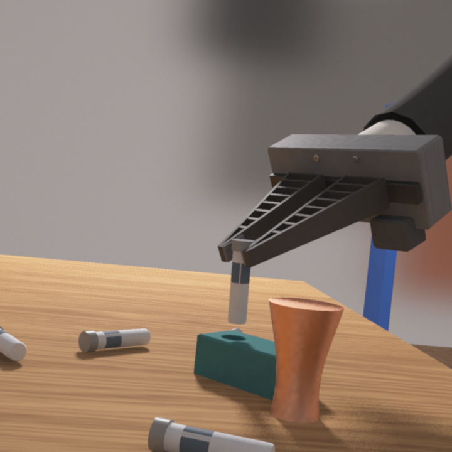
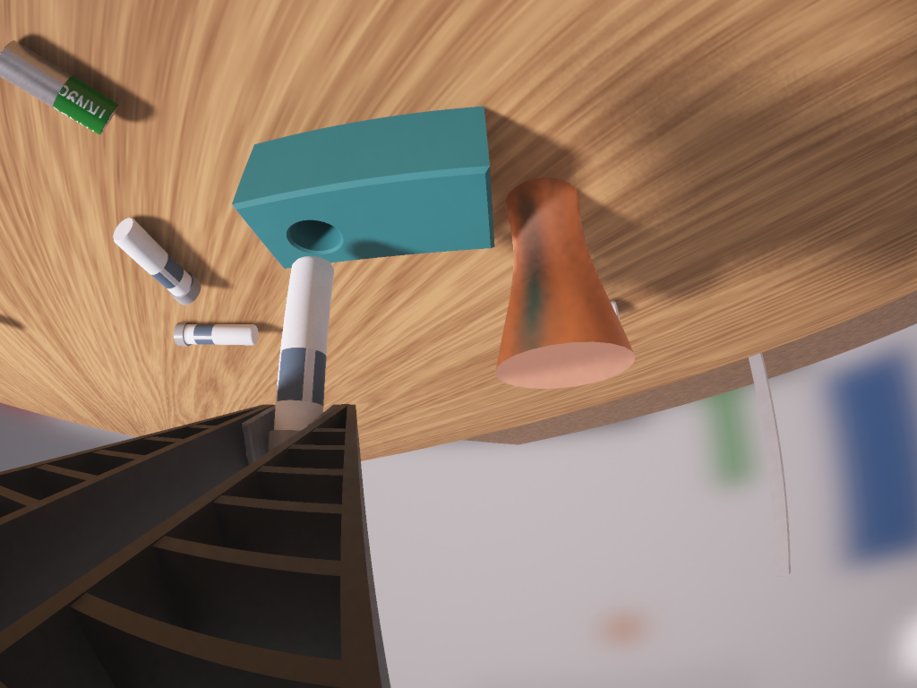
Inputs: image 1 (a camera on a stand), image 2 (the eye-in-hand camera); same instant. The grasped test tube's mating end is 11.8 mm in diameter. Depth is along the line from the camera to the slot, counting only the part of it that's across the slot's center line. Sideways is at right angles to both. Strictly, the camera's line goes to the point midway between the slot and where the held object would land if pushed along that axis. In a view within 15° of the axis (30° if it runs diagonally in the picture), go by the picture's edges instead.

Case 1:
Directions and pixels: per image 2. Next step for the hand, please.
It's lined up and straight, so push it straight in.
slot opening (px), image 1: [233, 337]
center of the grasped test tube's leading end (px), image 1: [236, 322]
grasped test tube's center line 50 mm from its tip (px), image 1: [243, 243]
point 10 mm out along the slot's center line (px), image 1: [235, 321]
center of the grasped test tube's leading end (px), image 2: [313, 266]
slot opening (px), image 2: [314, 238]
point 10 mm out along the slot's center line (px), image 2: [309, 267]
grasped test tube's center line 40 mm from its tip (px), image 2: [299, 412]
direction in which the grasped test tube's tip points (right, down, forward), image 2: [-0.03, -0.94, 0.34]
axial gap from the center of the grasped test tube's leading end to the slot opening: 10 mm
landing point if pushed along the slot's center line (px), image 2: [318, 237]
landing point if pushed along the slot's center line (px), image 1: [235, 337]
